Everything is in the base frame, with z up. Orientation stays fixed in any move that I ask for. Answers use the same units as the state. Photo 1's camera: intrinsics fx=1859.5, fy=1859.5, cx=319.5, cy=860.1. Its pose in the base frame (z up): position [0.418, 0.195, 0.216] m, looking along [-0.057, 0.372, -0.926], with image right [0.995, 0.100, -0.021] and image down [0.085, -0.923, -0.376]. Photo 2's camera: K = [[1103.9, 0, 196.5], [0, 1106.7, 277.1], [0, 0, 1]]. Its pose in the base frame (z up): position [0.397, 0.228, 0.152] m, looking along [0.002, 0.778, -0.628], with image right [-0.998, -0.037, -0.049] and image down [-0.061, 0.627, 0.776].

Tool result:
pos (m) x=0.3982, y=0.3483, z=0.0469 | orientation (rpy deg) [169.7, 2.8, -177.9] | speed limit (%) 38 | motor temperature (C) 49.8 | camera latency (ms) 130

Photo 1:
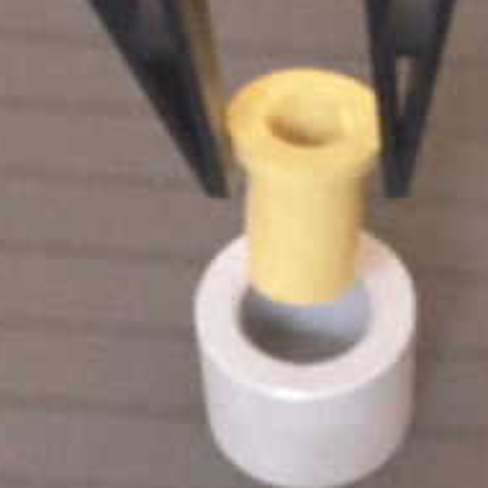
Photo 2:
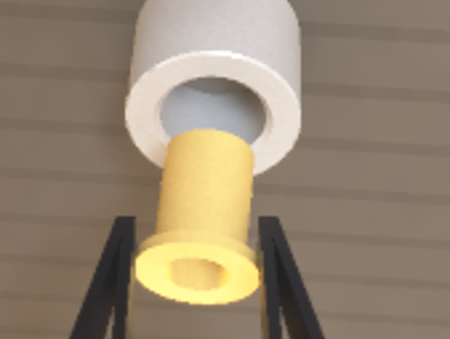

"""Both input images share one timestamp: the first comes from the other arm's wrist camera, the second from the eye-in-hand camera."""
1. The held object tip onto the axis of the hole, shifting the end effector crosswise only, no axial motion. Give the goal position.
x=0.3981, y=0.3512, z=0.0469
